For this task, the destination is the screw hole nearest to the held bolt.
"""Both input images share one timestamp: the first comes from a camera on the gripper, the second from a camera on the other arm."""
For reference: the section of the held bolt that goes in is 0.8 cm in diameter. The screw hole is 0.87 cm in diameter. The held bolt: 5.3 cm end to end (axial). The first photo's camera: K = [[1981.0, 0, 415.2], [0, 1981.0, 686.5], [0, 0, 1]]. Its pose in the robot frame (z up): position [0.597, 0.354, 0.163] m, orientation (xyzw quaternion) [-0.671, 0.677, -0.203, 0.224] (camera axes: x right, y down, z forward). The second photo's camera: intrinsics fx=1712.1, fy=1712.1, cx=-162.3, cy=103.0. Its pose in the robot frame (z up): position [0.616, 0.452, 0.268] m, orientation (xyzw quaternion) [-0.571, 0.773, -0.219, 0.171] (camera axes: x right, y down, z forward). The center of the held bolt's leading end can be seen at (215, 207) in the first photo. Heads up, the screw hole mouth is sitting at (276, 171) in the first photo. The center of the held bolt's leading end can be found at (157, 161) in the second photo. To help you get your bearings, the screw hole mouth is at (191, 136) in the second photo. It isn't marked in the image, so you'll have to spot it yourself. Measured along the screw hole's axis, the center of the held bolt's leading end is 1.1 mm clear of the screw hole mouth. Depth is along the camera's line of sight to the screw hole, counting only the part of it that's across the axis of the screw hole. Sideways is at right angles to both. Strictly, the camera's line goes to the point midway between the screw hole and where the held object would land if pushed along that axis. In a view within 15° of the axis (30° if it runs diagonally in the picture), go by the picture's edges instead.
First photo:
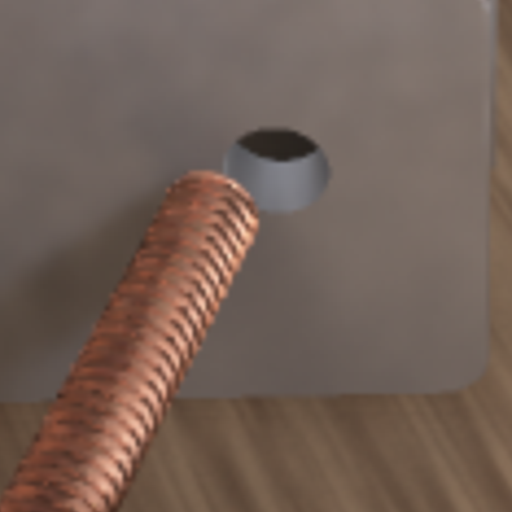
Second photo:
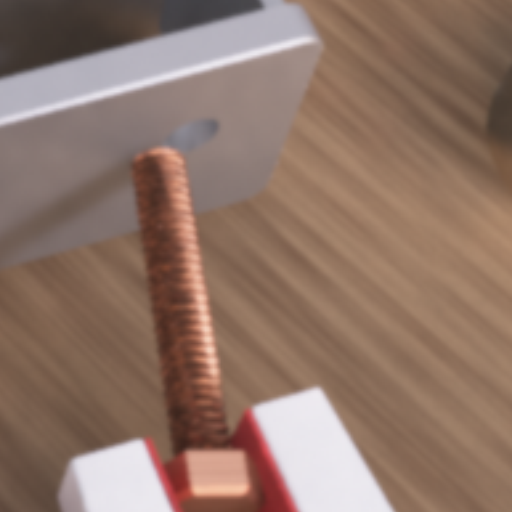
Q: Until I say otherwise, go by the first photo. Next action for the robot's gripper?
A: Tilt the held bolt's tail end 16° to the right, pivoting on its tip. Move the held bolt 4.7 mm to the right and 3.4 mm nearer to the camera. Then push it straight in.
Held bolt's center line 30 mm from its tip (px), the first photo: (82, 462)
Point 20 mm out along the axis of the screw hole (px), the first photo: (265, 347)
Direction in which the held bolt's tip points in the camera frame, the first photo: [0.27, -0.77, 0.58]
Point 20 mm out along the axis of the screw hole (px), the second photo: (248, 254)
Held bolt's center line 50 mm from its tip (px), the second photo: (208, 489)
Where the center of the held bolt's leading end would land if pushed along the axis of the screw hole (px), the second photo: (154, 155)
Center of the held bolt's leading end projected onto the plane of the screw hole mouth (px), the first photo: (216, 197)
